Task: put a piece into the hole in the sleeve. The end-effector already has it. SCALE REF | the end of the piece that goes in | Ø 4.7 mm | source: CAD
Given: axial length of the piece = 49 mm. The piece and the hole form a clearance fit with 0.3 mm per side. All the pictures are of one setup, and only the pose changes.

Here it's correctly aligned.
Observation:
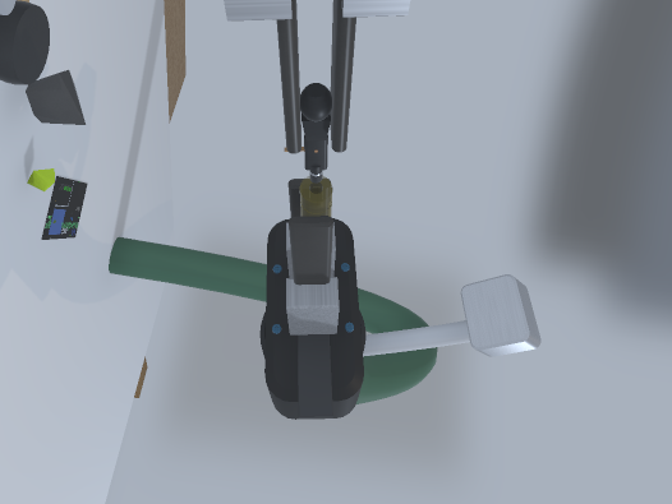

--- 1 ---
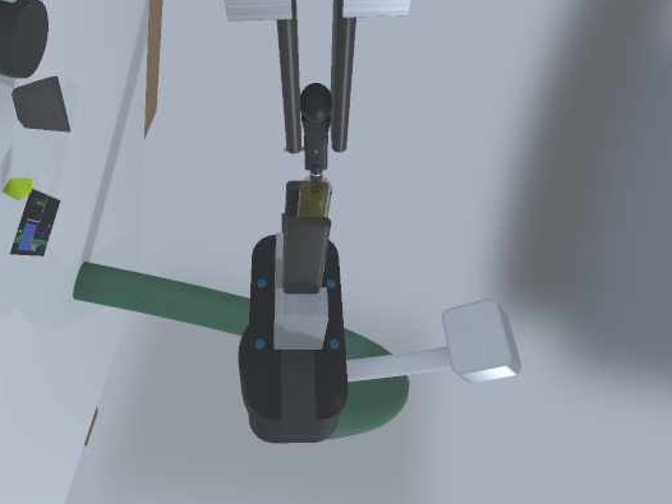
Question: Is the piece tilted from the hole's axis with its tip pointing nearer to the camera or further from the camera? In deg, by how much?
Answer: further, 5°
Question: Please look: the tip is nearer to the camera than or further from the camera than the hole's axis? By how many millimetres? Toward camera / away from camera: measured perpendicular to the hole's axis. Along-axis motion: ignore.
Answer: nearer, 1.1 mm
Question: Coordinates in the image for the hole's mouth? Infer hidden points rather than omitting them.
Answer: (316, 187)
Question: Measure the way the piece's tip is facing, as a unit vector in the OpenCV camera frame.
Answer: [0.03, 0.59, 0.81]
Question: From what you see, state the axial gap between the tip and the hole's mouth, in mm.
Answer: 7.4 mm

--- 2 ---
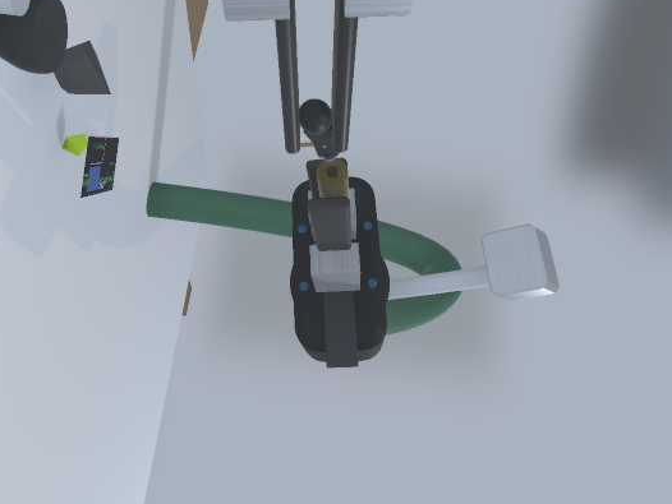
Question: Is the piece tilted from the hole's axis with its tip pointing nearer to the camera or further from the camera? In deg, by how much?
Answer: further, 8°
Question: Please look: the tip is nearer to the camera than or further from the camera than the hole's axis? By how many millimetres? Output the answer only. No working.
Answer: further, 0.2 mm
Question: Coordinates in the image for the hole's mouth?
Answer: (332, 171)
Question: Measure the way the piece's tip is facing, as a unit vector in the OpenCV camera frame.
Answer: [0.16, 0.33, 0.93]
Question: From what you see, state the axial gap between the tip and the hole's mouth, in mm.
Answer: 11.3 mm

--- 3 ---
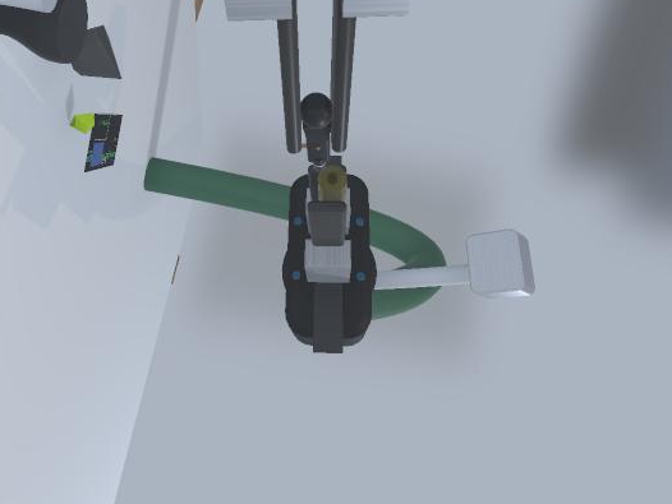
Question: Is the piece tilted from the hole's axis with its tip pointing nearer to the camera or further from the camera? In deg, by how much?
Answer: 0°
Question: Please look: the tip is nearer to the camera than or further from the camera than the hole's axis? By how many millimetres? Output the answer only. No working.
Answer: nearer, 6.2 mm
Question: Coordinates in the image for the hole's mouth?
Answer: (332, 178)
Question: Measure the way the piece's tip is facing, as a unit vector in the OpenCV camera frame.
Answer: [0.06, 0.43, 0.90]
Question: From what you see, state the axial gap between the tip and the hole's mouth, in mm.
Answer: 28.1 mm

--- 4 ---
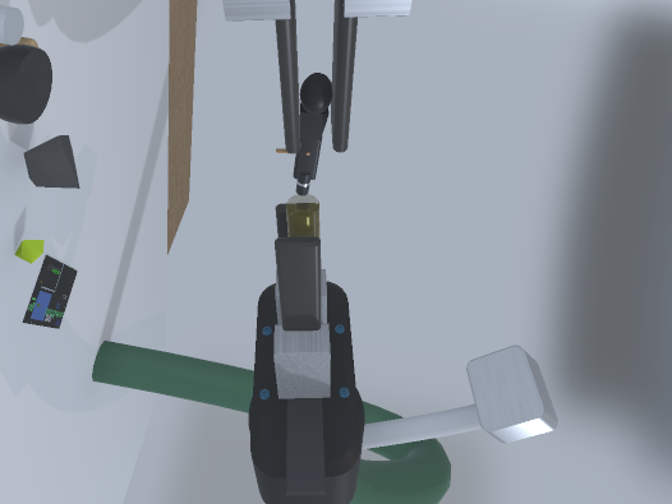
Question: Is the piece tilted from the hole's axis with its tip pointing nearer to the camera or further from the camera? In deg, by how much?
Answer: 0°
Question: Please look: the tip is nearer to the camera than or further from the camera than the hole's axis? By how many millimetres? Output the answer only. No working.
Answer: nearer, 1.7 mm
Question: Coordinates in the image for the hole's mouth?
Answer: (302, 204)
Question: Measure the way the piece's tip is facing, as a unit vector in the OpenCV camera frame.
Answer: [-0.10, 0.76, 0.64]
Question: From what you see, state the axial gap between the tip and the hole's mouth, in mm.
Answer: 9.0 mm

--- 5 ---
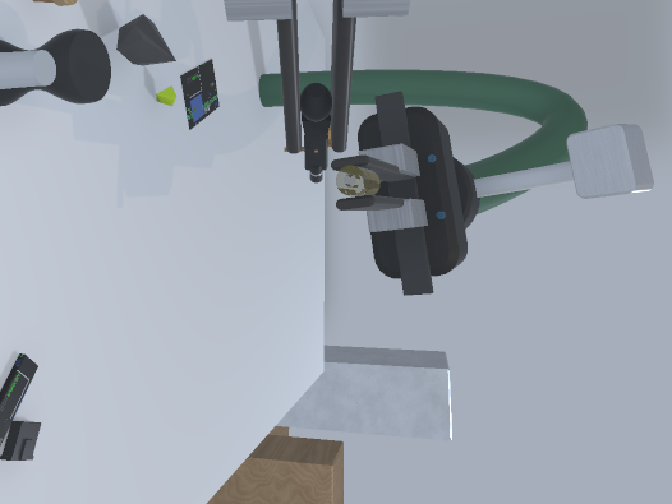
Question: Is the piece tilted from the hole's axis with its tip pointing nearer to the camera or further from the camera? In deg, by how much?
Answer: further, 15°
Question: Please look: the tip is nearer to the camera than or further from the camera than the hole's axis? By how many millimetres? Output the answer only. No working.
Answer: further, 4.6 mm
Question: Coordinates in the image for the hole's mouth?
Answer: (349, 180)
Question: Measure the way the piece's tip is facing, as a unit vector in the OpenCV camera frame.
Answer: [0.03, 0.59, 0.81]
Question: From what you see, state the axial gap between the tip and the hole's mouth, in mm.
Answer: 26.4 mm

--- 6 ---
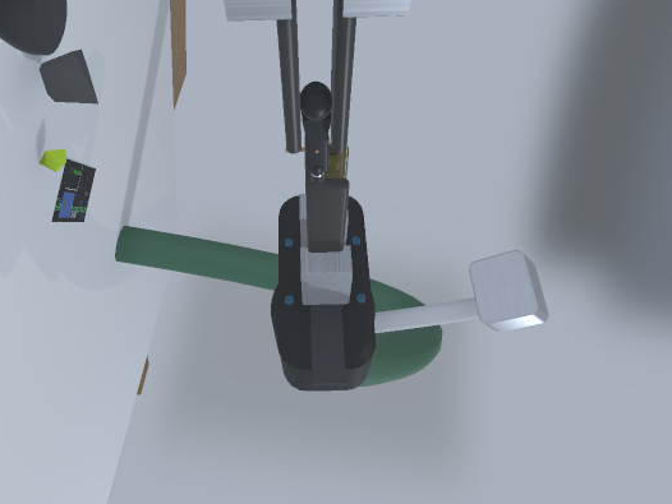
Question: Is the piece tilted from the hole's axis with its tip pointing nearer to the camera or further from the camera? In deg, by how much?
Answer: nearer, 1°
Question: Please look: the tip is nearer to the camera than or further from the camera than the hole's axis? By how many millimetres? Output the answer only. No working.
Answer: nearer, 15.1 mm
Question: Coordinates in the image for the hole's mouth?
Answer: (332, 150)
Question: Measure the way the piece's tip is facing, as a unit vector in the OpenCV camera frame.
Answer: [0.04, 0.61, 0.79]
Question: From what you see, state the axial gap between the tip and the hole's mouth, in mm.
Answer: 2.2 mm
